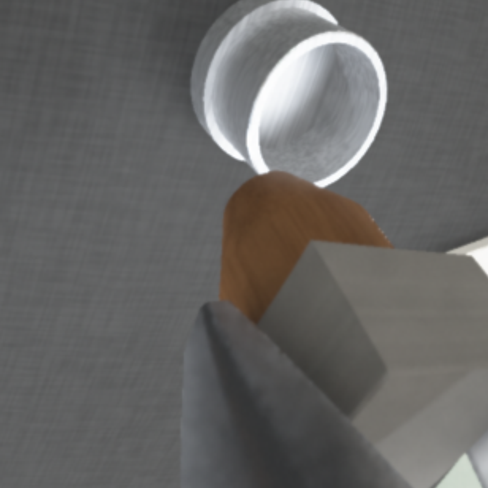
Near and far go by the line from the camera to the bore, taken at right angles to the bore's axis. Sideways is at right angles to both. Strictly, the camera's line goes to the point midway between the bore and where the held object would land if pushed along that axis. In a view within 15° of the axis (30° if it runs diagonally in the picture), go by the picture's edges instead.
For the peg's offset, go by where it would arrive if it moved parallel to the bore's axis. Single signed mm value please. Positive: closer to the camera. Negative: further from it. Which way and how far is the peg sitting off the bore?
12.7

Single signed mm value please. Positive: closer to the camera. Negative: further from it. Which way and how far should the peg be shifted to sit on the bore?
-12.7

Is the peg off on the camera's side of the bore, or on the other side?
the camera's side

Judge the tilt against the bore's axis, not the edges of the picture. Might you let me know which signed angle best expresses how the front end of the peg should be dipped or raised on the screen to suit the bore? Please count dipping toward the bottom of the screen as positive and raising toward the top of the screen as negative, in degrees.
+6°

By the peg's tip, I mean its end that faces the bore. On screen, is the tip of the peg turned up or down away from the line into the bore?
up

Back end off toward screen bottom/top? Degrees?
Toward screen bottom, 6°

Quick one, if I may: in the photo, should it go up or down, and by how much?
Up, 20.6 mm

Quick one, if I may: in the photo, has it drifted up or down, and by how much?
Down, 20.6 mm

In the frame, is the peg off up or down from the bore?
down
